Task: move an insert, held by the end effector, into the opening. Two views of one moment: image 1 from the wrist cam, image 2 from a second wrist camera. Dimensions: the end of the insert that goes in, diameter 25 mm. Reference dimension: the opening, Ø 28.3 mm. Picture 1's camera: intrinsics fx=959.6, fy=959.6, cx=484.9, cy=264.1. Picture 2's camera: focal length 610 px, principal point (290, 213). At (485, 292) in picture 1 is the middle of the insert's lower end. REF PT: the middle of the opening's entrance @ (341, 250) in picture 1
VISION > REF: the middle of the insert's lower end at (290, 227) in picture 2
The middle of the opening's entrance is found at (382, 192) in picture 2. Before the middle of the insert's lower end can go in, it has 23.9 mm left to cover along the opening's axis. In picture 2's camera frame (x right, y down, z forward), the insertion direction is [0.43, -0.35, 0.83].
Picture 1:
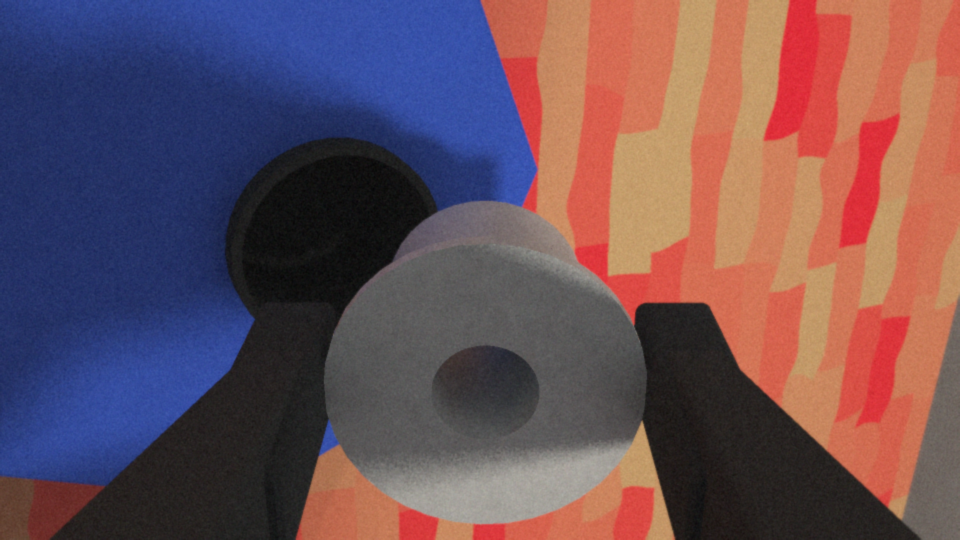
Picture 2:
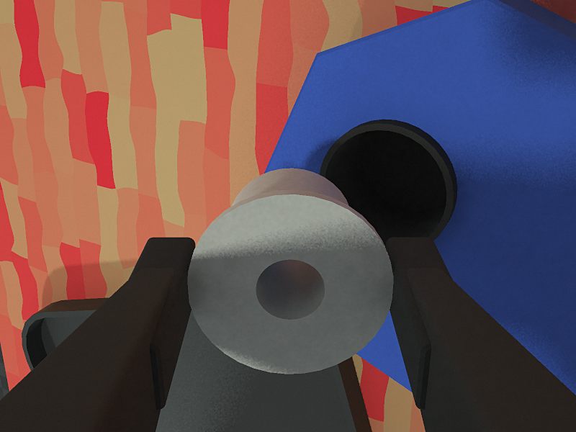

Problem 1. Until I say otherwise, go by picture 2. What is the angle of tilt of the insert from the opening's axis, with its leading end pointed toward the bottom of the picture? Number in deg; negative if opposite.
-1

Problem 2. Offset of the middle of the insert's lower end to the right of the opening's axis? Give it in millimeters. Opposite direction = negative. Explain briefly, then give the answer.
Leading end at (290, 227), opening at (382, 192)
Gap along the axis ≈ 23.9 mm
Pushed straight in, it lands at (334, 189)
Its miss has a component of 49.0 px to the left
Scale that way ≈ 4.19 px/mm
Offset = 49.0 / 4.19 = 11.7 mm
=> -11.7

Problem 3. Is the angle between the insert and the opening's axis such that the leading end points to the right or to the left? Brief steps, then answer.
Leading end at (290, 227)
20 mm back along its center line: (290, 276)
If it were straight, that would be at (241, 269)
The difference has a component of 45.4 px to the right
At about 5.31 px/mm, that's 45.4 / 5.31 = 8.5 mm
Its rear end leans asin(8.5 / 20) = 25° that way, so its leading end points to the left
=> Left
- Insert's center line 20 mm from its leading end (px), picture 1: (485, 371)
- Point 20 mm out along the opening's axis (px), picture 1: (389, 306)
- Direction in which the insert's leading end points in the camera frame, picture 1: [0.00, -0.40, 0.92]
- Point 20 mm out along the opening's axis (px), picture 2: (352, 224)
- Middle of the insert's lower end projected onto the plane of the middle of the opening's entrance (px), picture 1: (416, 229)
